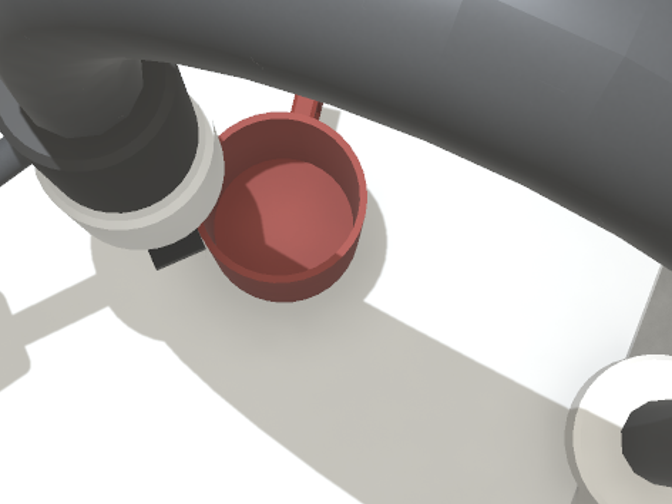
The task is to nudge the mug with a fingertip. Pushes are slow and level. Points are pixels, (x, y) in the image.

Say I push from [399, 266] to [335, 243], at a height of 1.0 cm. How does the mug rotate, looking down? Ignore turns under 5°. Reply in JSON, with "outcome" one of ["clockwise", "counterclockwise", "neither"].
{"outcome": "neither"}
